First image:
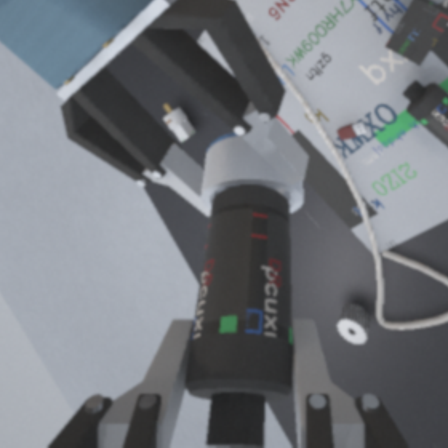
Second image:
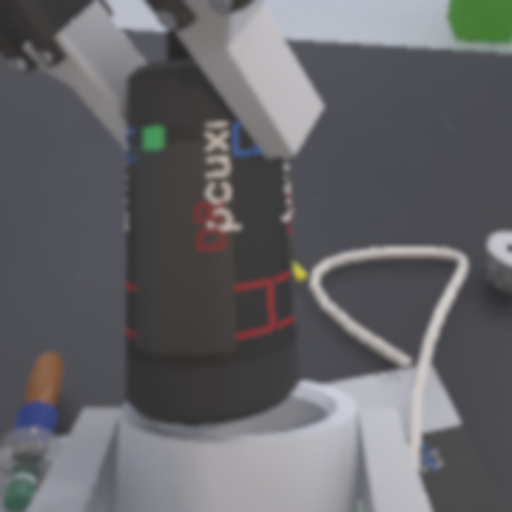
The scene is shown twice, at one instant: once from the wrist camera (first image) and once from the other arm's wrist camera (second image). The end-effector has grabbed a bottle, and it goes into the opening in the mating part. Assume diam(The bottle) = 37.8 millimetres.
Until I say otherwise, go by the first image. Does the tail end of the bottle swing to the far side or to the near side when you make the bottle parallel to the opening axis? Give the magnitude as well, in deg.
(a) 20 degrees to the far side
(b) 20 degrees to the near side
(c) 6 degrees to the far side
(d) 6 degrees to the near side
c
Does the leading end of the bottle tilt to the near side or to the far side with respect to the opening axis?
Far side
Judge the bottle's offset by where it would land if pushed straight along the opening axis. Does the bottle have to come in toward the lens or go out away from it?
out
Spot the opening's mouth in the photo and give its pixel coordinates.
[252, 201]
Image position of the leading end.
[251, 202]
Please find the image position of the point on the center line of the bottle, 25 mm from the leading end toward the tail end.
[247, 256]
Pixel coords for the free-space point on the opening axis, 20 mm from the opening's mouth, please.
[250, 243]
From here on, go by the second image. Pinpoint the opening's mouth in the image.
[239, 404]
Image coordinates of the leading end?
[214, 393]
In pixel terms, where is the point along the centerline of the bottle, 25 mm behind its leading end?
[211, 268]
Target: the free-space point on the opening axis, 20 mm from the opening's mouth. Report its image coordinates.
[241, 304]
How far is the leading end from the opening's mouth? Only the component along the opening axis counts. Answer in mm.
3.4 mm
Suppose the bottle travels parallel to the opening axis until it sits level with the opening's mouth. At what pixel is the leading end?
[213, 411]
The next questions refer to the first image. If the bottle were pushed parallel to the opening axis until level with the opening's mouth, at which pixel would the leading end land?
[251, 195]
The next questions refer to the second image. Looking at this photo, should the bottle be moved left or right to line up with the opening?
It should be moved right.
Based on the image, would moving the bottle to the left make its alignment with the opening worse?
Yes
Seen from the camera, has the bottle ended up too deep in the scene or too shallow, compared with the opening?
Too shallow
